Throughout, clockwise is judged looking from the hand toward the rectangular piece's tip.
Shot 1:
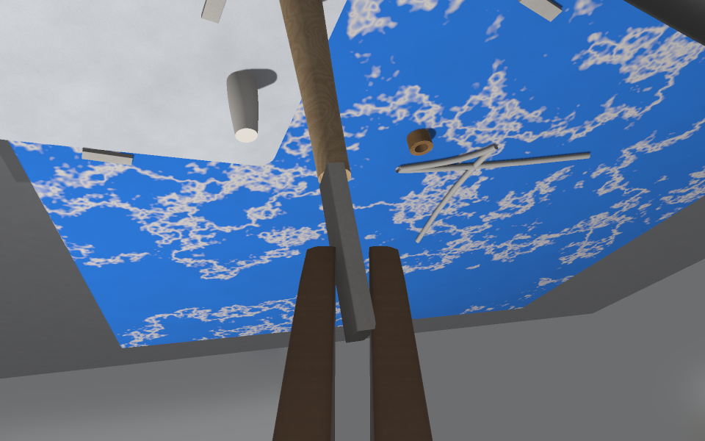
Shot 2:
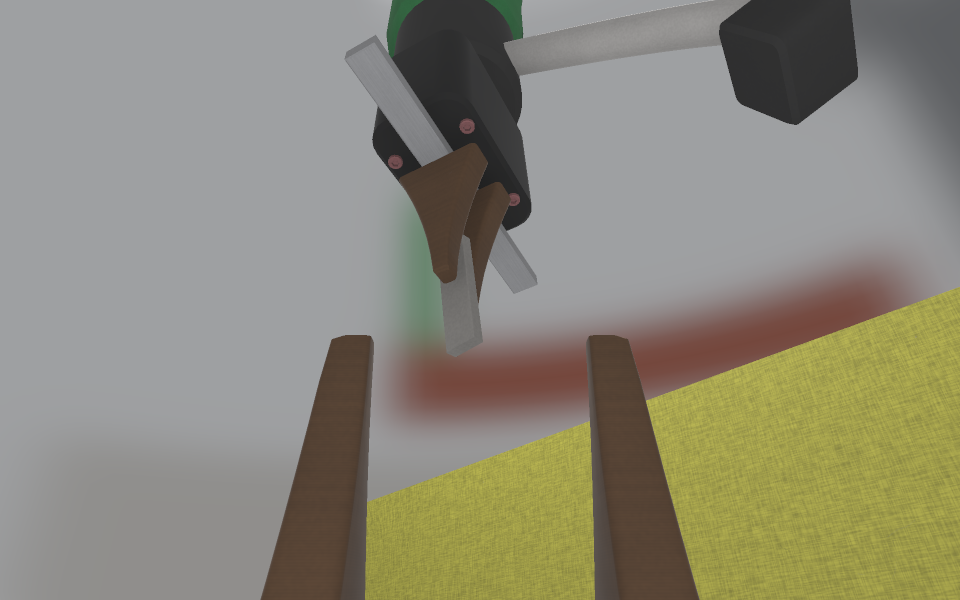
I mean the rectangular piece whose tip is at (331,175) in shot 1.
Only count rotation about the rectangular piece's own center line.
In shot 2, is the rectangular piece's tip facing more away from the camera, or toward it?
toward
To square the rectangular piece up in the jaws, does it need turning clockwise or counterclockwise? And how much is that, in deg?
counterclockwise, 13.5 degrees
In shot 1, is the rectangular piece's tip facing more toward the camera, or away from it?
away
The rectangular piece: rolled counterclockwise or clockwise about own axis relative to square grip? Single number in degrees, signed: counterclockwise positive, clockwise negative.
-13.5
